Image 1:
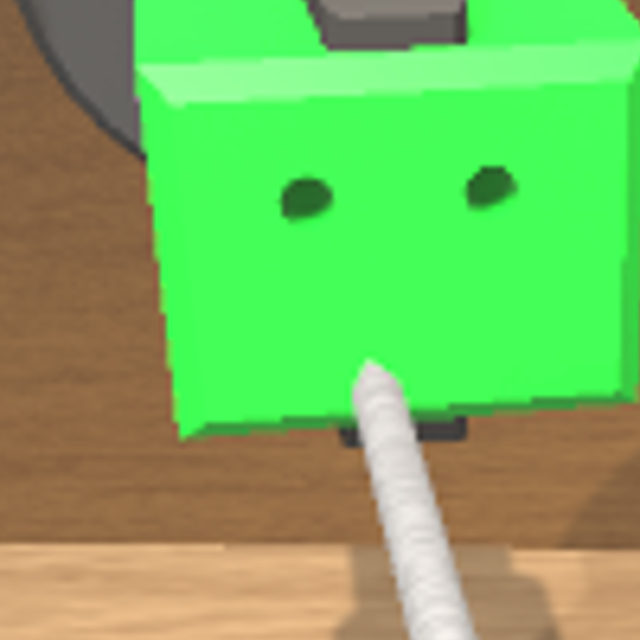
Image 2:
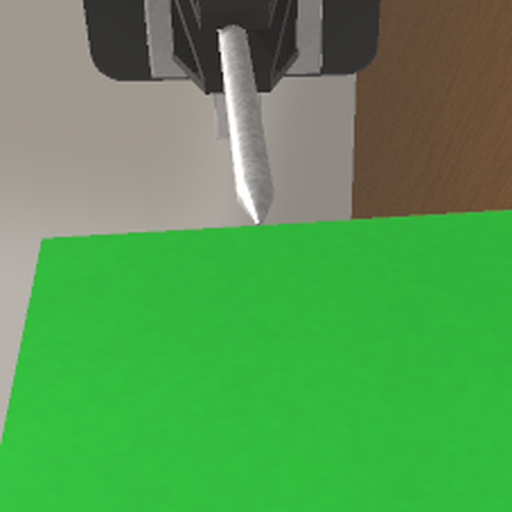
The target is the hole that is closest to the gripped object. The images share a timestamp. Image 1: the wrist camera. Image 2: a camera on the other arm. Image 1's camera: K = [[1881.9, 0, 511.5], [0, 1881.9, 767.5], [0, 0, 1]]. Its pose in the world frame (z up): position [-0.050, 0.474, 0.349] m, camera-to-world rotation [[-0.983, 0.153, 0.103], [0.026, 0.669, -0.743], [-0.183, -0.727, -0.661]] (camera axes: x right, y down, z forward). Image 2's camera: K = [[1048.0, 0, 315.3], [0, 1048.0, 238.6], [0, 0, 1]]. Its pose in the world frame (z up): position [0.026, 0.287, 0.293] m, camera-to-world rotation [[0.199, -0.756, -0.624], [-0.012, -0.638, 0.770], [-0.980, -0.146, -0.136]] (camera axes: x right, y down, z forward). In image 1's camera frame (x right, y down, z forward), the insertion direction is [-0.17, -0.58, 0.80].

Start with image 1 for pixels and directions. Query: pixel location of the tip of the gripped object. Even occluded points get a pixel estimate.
(368, 363)
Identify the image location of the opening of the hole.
(307, 204)
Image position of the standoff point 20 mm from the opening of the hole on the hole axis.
(332, 303)
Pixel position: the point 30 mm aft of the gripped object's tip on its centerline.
(427, 579)
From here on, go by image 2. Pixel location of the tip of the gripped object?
(259, 223)
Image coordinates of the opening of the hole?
(223, 359)
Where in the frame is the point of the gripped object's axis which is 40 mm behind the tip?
(235, 54)
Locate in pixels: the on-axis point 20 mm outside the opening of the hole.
(213, 213)
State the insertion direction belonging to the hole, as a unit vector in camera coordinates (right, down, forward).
[0.12, 0.52, -0.85]
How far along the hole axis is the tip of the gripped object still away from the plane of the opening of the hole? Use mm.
21.5 mm
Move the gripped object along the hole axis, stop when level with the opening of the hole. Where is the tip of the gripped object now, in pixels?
(282, 380)
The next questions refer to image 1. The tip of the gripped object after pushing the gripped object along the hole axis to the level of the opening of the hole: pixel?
(338, 251)
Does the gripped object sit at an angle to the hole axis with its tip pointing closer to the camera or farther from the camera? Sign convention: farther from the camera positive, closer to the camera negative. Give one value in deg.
0
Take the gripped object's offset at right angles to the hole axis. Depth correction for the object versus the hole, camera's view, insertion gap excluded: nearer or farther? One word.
nearer
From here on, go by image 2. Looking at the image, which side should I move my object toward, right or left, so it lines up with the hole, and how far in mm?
Left, 3.8 mm
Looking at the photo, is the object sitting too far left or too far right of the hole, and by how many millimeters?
Too far right, 3.8 mm
